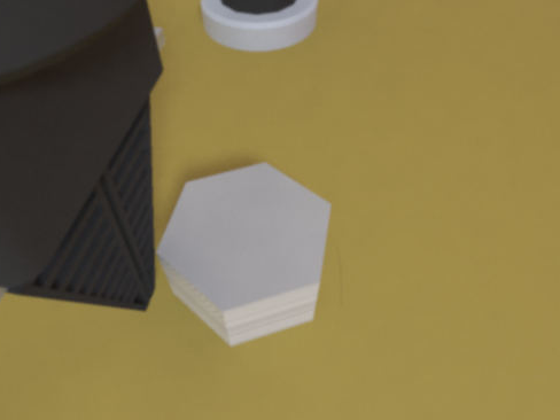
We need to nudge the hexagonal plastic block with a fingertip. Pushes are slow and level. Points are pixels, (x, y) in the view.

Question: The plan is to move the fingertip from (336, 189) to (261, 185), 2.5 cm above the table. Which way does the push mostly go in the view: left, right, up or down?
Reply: left

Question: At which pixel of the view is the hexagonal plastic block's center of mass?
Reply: (248, 250)

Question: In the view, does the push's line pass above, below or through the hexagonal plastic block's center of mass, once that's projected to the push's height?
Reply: Above it

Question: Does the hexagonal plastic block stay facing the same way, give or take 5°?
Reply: No
